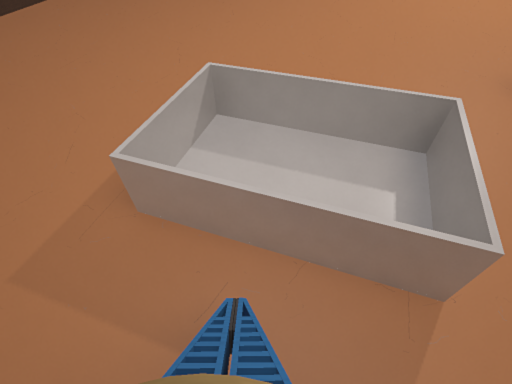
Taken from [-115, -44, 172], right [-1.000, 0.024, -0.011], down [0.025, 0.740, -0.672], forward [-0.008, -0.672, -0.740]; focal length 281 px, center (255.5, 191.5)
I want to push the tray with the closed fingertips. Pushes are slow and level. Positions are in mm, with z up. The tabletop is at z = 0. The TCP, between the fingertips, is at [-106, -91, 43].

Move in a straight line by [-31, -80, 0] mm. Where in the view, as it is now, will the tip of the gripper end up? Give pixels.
[288, 180]

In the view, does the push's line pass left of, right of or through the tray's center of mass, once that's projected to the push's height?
Through it

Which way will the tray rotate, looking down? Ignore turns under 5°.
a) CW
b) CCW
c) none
c
